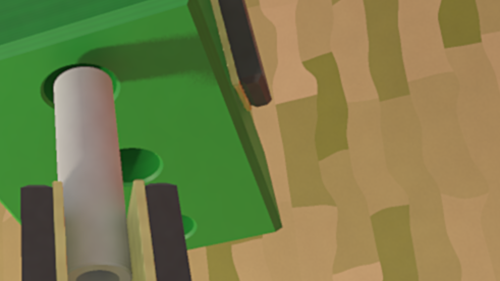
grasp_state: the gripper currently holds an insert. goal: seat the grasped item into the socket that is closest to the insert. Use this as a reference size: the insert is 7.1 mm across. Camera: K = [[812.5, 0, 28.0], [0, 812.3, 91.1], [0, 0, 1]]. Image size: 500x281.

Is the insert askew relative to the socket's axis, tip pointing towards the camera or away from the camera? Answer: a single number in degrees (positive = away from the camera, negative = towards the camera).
+2
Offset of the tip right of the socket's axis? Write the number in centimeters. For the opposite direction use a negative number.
0.0
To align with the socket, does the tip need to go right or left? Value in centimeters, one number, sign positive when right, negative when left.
0.0
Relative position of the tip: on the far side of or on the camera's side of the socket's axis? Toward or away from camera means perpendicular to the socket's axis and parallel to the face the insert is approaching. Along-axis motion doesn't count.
camera's side
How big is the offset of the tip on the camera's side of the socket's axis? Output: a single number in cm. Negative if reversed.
+0.4
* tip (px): [83, 86]
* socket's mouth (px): [80, 89]
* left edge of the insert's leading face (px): [54, 88]
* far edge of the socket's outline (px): [81, 111]
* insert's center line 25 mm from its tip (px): [96, 270]
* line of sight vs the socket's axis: 51 degrees
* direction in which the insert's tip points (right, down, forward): [-0.01, -0.76, 0.65]
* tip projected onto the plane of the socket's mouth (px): [81, 68]
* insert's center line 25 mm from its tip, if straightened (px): [97, 274]
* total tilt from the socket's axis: 2 degrees
